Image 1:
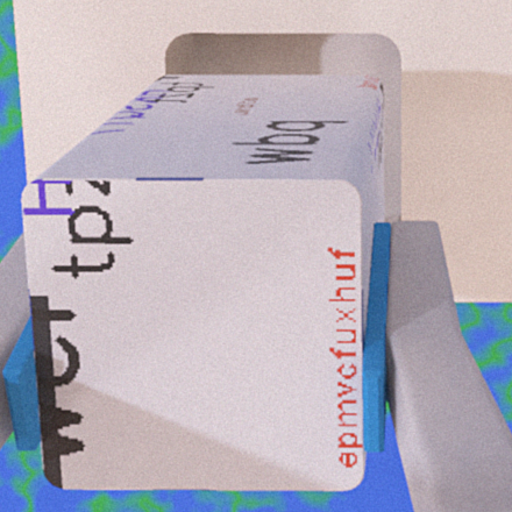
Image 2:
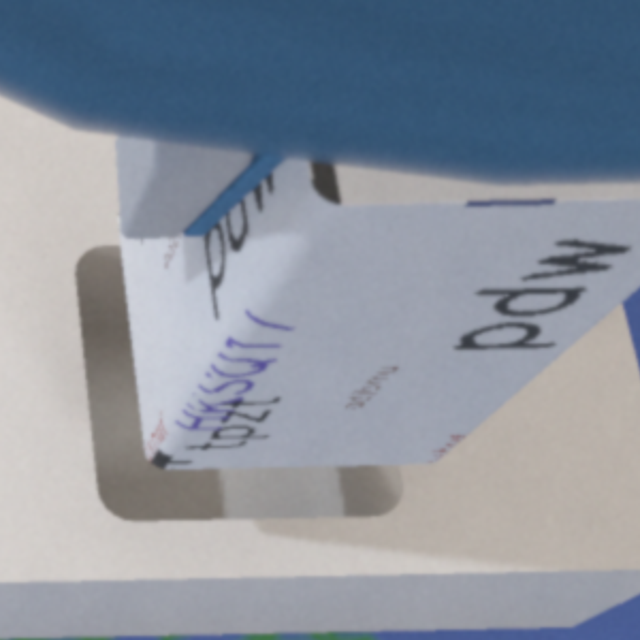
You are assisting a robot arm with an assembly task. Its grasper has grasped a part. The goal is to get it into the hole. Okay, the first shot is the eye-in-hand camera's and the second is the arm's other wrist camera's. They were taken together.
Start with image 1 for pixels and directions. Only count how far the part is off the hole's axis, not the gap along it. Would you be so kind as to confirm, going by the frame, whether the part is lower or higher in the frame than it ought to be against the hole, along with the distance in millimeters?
Lower, 1.4 mm
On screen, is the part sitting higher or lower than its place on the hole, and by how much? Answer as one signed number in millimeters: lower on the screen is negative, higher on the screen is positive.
-1.4 mm
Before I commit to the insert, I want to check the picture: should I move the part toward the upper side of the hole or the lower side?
Move it toward the upper side in the picture.
